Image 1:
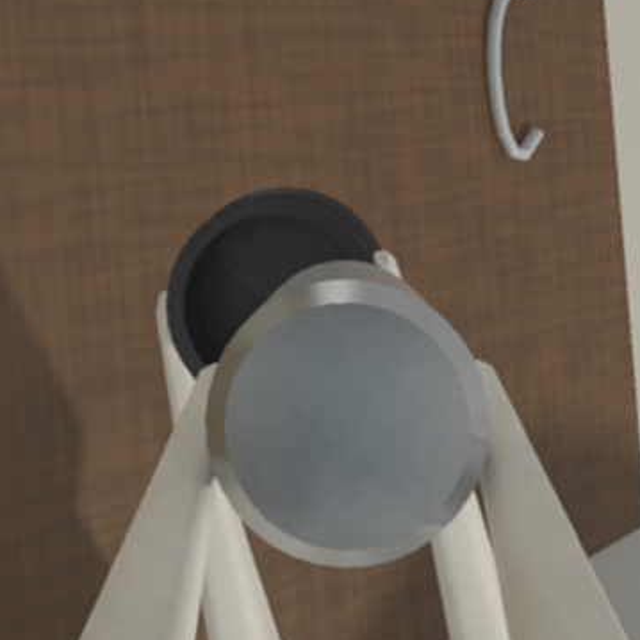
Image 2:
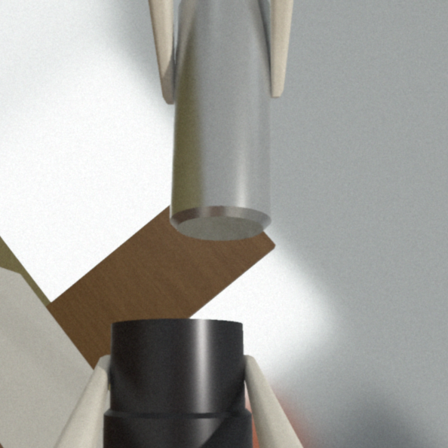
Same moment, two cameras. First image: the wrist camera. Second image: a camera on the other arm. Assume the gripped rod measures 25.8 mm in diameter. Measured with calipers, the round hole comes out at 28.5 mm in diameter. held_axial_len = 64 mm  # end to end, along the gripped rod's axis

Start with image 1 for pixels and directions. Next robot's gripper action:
Move the gripped rod 0.0121 m left and 0.0044 m toward the top of the picture. Then push it straight in.
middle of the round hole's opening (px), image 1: (272, 305)
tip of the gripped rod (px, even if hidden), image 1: (345, 353)
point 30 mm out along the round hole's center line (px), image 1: (253, 326)
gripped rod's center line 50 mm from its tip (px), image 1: (346, 404)
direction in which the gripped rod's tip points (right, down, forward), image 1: [0.03, 0.07, 1.00]
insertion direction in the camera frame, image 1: [0.06, 0.04, 1.00]
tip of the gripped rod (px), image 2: (220, 229)
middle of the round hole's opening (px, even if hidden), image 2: (176, 324)
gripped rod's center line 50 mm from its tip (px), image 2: (222, 52)
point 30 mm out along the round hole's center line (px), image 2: (176, 212)
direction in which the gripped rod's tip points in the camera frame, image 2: [-0.03, 0.98, -0.21]
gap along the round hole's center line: 0.0236 m
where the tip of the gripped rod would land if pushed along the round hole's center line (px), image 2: (222, 322)
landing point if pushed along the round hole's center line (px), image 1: (350, 334)

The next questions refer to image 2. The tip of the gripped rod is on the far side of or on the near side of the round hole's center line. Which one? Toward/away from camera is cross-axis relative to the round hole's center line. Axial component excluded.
near side
